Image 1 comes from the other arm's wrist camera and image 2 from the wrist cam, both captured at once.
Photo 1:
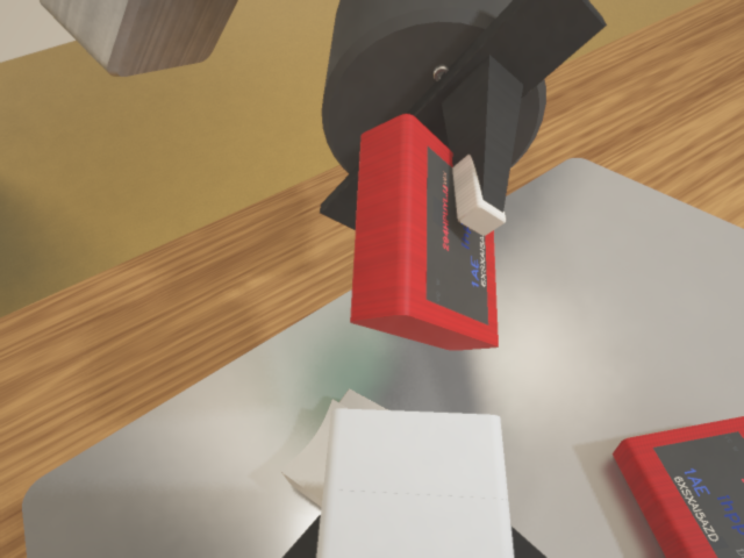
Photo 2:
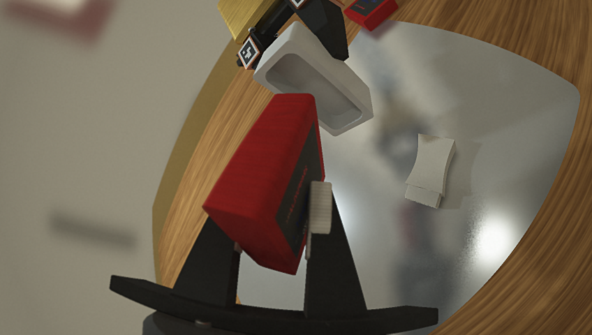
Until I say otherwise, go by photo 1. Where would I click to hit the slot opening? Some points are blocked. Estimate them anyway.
[409, 445]
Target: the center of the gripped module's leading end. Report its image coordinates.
[432, 336]
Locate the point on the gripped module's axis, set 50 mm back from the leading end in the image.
[432, 170]
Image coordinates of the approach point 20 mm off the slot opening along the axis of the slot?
[410, 364]
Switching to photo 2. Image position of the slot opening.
[317, 96]
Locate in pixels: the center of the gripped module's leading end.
[302, 142]
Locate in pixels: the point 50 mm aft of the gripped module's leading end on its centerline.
[259, 247]
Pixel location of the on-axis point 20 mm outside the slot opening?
[314, 125]
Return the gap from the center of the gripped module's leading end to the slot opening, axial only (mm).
28 mm
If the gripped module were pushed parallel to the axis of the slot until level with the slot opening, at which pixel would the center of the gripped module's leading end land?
[307, 100]
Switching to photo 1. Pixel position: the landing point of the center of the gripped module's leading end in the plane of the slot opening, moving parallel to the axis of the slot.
[434, 446]
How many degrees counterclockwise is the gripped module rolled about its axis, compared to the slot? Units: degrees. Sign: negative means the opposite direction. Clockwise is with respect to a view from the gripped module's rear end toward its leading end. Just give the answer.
-36.0
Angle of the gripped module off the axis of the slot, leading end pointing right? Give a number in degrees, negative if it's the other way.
-0.9
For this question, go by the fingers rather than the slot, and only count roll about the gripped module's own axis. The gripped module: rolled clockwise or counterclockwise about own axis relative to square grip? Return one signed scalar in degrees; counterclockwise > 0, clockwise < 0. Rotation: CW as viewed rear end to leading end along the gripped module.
13.5
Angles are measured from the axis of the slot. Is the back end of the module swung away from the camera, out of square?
No
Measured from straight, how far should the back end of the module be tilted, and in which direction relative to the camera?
13.4°, away from the camera
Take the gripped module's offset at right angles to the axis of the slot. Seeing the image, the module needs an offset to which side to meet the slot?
The left
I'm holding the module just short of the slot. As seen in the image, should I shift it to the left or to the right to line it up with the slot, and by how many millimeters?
To the left, 6 mm
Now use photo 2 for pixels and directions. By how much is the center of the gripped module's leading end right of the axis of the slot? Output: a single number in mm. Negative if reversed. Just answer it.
-4
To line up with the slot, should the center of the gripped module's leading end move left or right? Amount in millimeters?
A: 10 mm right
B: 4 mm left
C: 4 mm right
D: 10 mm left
C
